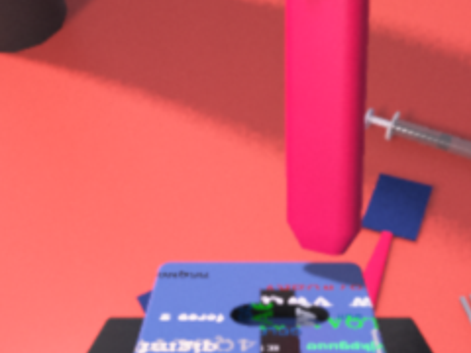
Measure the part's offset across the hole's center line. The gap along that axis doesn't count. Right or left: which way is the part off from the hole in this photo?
It's off to the right.

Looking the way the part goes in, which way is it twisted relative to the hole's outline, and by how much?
Clockwise, 36°

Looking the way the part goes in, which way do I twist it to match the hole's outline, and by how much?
Counterclockwise, 36°

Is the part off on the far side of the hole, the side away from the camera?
Yes

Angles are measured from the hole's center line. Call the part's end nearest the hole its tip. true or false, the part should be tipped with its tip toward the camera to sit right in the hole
false

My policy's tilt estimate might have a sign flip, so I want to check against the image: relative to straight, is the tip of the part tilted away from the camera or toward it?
The tip is tilted toward the camera.

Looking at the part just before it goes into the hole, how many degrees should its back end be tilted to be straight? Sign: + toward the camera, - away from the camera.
+2°
